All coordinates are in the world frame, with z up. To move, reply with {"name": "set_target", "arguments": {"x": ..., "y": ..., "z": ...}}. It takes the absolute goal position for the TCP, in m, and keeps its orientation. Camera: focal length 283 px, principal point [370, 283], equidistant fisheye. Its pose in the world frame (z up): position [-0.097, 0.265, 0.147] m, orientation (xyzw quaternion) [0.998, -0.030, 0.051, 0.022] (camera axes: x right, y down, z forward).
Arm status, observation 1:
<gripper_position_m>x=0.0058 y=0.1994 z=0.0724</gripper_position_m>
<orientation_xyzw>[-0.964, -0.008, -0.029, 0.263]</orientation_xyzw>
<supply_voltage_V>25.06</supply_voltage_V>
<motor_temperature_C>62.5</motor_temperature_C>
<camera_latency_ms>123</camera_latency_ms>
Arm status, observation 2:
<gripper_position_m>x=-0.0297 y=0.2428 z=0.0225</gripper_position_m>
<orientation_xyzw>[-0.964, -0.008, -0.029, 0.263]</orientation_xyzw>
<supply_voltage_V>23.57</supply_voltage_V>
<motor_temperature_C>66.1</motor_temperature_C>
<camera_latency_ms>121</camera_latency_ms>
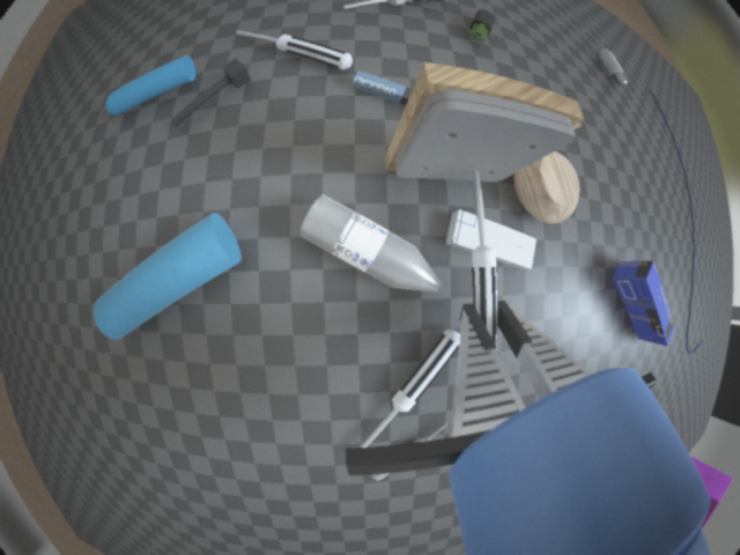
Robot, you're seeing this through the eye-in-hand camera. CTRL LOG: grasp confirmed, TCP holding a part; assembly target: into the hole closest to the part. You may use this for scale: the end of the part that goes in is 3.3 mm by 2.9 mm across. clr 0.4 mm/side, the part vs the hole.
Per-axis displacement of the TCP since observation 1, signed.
x=-0.0355 y=0.0434 z=-0.0499
